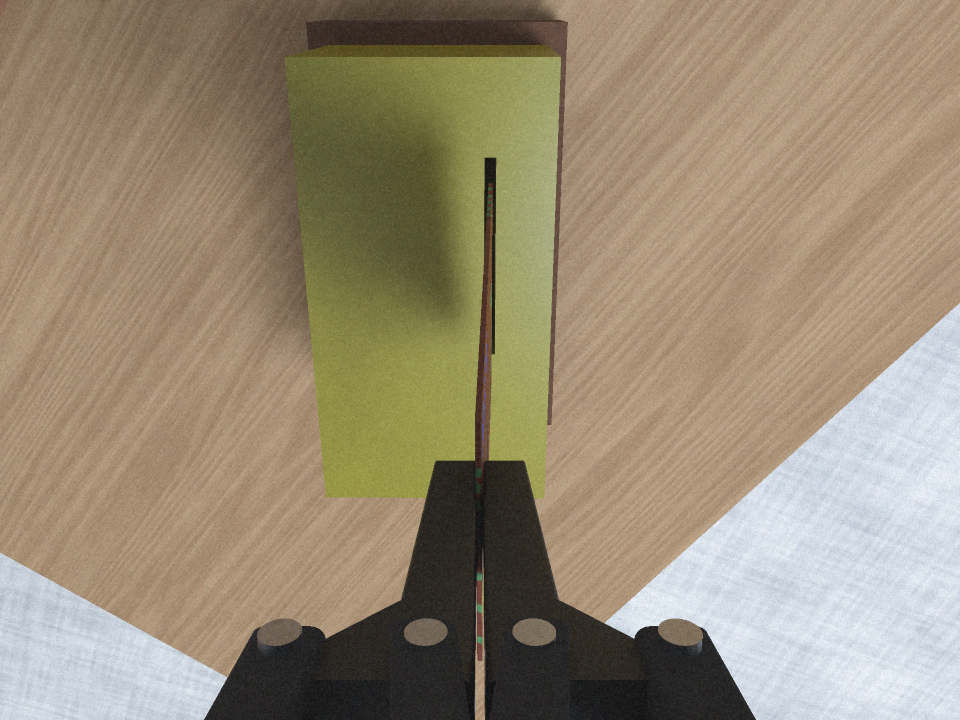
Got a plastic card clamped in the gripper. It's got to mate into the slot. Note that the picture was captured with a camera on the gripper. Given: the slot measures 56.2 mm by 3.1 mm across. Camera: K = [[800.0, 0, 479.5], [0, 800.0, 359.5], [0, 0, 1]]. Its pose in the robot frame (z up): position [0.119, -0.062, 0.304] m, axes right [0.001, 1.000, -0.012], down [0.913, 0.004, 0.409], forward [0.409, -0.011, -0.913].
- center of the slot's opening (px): (489, 261)
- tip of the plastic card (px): (490, 287)
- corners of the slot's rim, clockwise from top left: (484, 157), (496, 157), (494, 354), (484, 354)
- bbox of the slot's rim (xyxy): [484, 157, 496, 354]
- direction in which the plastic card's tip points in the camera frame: [0.03, -0.56, 0.82]
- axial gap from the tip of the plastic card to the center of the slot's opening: 26 mm
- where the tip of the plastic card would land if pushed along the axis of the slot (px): (490, 256)

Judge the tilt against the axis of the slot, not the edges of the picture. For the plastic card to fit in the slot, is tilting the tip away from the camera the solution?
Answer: Yes

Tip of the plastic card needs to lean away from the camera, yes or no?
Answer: Yes

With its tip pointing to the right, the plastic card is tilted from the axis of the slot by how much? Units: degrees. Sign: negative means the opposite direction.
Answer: 1

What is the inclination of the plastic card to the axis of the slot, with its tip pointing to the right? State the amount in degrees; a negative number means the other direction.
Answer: 1

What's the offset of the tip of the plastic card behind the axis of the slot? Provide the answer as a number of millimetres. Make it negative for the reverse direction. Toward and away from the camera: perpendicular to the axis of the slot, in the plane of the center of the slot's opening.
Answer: -1

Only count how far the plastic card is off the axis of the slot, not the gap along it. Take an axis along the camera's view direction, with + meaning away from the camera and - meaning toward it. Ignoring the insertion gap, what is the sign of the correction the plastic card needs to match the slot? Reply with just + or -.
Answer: +

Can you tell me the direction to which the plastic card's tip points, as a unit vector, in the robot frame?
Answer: [-0.18, 0.02, -0.98]

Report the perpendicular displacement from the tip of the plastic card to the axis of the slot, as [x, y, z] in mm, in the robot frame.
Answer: [1.3, -0.1, 0.0]
